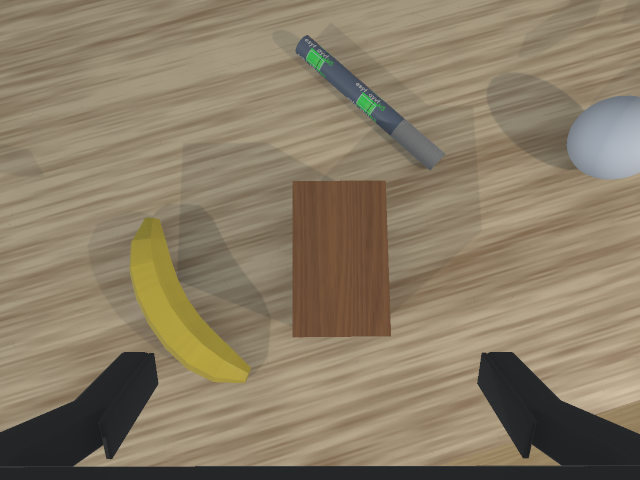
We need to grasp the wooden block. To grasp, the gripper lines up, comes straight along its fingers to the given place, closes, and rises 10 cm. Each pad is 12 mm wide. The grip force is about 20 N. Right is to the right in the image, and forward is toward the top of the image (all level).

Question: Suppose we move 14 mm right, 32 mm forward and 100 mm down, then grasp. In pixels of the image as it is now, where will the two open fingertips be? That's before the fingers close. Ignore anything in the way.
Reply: (252, 280) and (429, 280)

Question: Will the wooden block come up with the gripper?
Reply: Yes

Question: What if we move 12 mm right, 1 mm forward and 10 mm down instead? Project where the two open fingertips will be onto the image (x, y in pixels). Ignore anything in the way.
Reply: (202, 360) and (500, 360)

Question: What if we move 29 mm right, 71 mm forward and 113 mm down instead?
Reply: (281, 222) and (444, 222)

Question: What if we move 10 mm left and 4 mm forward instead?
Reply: (126, 356) and (447, 356)

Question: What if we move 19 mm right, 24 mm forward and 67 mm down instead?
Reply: (250, 293) and (458, 293)

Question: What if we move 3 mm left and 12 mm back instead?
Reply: (145, 407) and (471, 406)

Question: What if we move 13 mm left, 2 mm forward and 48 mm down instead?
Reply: (172, 342) and (405, 342)

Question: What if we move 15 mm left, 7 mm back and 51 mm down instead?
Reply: (170, 362) and (402, 362)

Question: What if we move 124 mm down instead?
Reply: (236, 331) and (399, 331)
